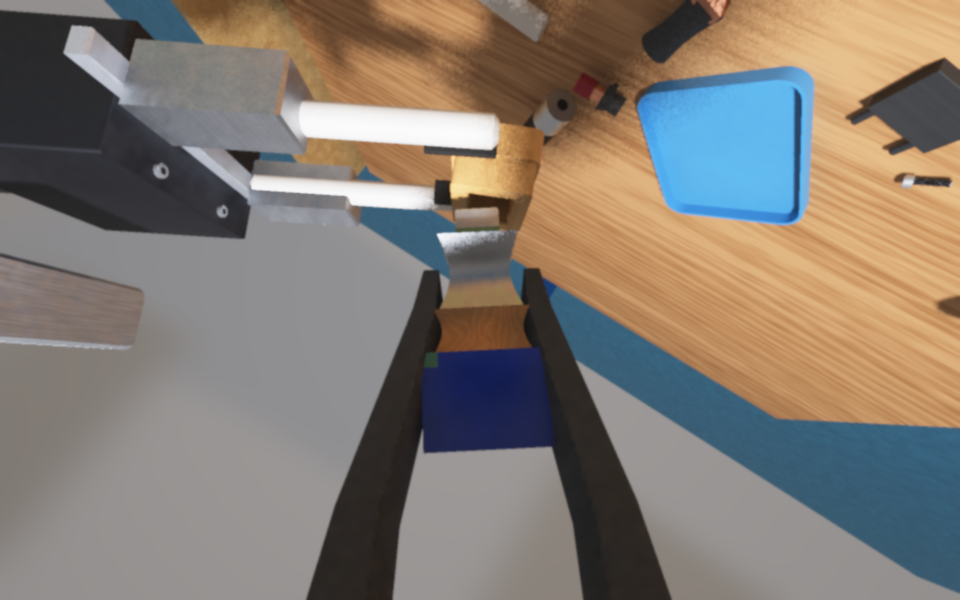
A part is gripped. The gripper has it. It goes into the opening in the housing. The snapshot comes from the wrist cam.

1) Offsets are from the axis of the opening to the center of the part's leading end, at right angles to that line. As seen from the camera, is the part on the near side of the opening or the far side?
near
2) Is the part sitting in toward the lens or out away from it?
in
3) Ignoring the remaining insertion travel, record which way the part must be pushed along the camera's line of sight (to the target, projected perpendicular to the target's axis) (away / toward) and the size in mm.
Away, 3.4 mm
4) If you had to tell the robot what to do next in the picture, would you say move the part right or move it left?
I'd say move it right.
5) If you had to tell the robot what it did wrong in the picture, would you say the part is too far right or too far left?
I'd say it's too far left.
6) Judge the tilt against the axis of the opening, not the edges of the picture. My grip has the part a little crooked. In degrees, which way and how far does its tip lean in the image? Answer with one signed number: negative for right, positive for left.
11°
